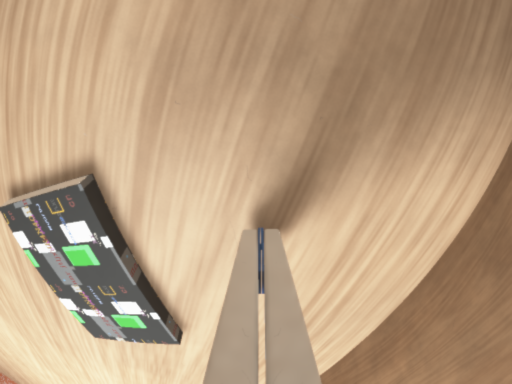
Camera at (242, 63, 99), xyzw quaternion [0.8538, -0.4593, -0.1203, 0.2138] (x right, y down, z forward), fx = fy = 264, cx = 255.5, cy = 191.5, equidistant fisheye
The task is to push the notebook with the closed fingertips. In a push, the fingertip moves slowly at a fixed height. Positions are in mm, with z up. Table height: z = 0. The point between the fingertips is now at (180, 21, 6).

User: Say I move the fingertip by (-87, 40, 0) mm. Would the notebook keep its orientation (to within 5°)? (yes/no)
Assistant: no
